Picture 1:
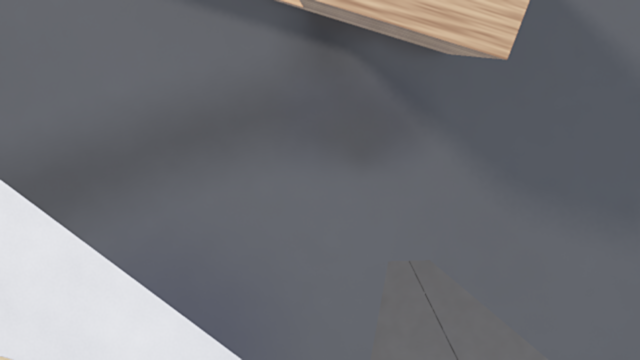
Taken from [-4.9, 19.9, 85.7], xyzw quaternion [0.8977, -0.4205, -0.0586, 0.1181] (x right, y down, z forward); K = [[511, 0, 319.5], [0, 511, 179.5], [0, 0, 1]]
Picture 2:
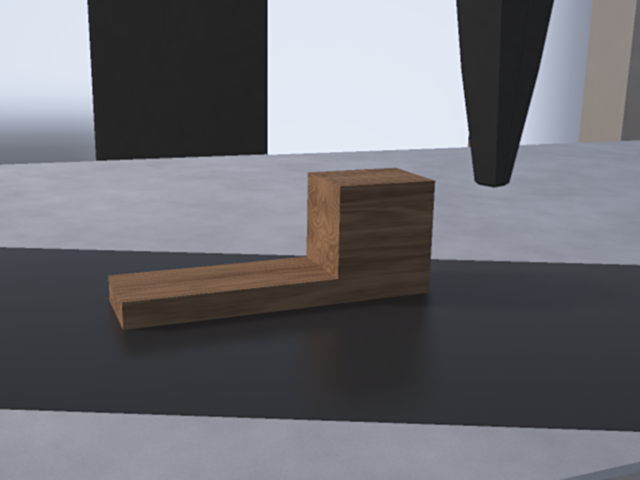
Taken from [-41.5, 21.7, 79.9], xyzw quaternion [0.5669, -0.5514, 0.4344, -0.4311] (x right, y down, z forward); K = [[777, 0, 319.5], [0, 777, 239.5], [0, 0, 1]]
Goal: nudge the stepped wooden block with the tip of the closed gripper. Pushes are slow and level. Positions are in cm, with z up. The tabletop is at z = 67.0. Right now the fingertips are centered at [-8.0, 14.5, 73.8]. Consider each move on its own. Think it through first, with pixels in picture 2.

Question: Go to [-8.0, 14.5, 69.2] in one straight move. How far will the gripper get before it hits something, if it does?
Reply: Path of the gripper's tip: [491, 185] to [484, 285]
Height above the table: 6.8 cm to 2.2 cm
Nothing is in the way.
Answer: All the way

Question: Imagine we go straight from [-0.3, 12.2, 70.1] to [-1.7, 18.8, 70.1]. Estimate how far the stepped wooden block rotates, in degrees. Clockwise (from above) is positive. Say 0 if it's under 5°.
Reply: Center of mass: [325, 248]
Path: [501, 227] to [381, 231]
Looking along the push, its line passes 0.1 cm right of the center of mass.
That leaves almost no lever to turn it.
Answer: 0

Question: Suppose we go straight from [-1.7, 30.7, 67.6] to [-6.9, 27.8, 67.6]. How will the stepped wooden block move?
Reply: Center of mass: [325, 248]
Path: [157, 272] to [195, 305]
Looking along the push, its line passes 7.5 cm right of the center of mass.
Pushing on the right turns it counterclockwise.
Answer: It slides, and turns counterclockwise by about 25° (seen from above).

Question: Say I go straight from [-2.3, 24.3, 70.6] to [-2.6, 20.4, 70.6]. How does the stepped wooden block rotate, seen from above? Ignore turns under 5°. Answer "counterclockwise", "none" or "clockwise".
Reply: Center of mass: [325, 248]
Path: [276, 222] to [351, 225]
Looking along the push, its line passes 0.1 cm right of the center of mass.
That leaves almost no lever to turn it.
Answer: none

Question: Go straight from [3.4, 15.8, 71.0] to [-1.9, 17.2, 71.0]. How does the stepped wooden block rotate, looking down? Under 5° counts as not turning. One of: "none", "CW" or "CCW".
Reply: Center of mass: [325, 248]
Path: [427, 196] to [413, 215]
Looking along the push, its line passes 4.2 cm left of the center of mass.
Pushing on the left turns it clockwise.
Answer: CW

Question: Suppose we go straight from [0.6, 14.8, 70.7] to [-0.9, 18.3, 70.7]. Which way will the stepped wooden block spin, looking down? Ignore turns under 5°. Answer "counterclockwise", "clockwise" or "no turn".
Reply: Center of mass: [325, 248]
Path: [451, 213] to [390, 217]
The line of the push goes through the center of mass.
That leaves almost no lever to turn it.
Answer: no turn

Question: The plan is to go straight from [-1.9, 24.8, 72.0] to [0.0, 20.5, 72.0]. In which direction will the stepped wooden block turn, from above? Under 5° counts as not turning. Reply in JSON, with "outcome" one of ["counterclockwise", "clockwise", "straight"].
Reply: Center of mass: [325, 248]
Path: [267, 195] to [349, 190]
Looking along the push, its line passes 1.7 cm left of the center of mass.
Pushing on the left turns it clockwise.
Answer: {"outcome": "clockwise"}

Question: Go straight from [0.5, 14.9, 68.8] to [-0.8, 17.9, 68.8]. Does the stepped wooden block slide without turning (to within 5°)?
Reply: Center of mass: [325, 248]
Path: [447, 246] to [396, 251]
The line of the push goes through the center of mass.
That leaves almost no lever to turn it.
Answer: Yes.
